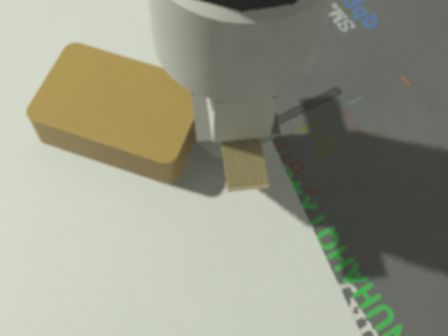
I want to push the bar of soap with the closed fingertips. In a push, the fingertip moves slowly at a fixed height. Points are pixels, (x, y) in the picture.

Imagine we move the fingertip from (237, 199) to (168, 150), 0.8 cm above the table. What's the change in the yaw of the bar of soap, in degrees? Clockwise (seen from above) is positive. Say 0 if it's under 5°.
0
